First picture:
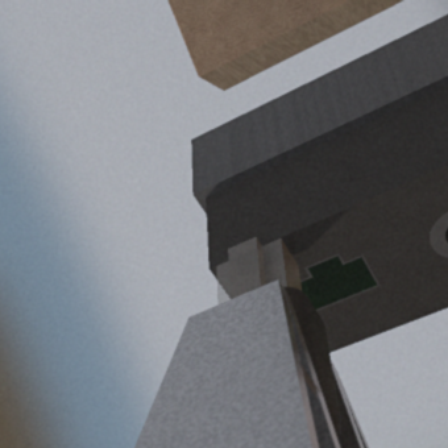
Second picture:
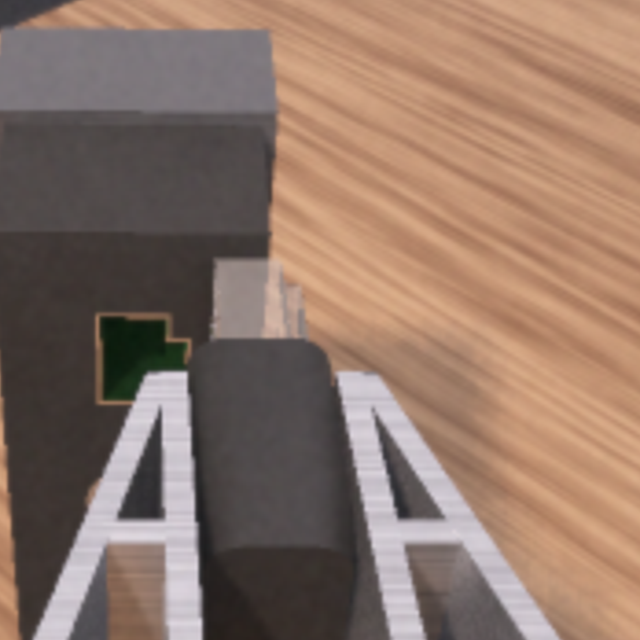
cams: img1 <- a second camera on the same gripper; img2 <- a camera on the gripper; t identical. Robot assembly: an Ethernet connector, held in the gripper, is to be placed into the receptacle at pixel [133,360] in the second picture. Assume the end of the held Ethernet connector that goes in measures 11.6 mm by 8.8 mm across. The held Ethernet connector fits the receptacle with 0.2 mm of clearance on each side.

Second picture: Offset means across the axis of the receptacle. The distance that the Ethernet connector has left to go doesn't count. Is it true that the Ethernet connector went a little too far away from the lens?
No

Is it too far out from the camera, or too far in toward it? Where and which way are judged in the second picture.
Too far in toward the camera, 8.7 mm.

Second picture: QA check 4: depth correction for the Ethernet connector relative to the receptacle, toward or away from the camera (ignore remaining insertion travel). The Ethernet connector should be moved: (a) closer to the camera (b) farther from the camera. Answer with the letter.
b

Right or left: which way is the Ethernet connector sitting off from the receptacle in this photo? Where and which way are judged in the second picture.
right
